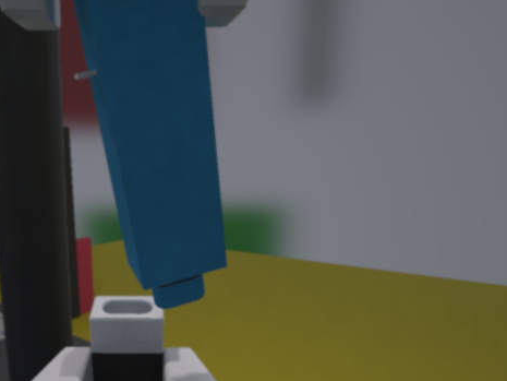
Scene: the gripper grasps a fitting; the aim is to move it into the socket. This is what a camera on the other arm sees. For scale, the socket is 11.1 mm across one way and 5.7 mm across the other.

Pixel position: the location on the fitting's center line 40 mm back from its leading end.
[145, 76]
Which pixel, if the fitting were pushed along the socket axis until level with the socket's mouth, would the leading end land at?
[178, 326]
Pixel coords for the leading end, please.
[179, 298]
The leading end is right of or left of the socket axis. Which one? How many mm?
Right, 10.8 mm
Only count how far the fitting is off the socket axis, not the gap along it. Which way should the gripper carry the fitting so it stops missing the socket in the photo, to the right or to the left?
It should carry it to the left.
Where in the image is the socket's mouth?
[127, 306]
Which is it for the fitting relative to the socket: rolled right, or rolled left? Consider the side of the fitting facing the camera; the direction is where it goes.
Right
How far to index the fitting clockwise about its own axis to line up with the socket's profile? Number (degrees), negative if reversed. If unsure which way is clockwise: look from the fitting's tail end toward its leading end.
16
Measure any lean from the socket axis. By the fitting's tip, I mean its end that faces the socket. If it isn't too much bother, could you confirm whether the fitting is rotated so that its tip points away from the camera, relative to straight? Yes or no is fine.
Yes
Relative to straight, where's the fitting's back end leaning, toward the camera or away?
It's leaning toward the camera.
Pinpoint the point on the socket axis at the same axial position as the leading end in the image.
[127, 280]
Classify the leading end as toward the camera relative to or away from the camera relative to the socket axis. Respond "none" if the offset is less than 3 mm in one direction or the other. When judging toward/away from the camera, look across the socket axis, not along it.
Toward
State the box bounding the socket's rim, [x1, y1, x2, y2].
[102, 300, 152, 313]
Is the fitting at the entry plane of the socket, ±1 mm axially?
No
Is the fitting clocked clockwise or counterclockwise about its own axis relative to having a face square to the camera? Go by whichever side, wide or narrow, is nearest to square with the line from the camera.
Counterclockwise
